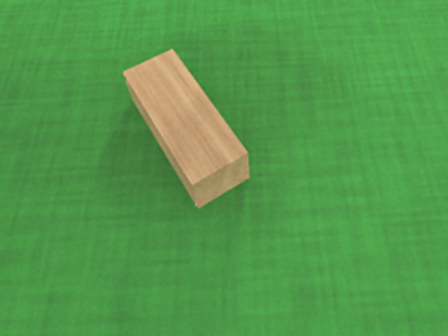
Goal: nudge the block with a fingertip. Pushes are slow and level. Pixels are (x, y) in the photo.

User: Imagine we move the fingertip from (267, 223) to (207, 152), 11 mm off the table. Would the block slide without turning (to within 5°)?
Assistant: Yes.
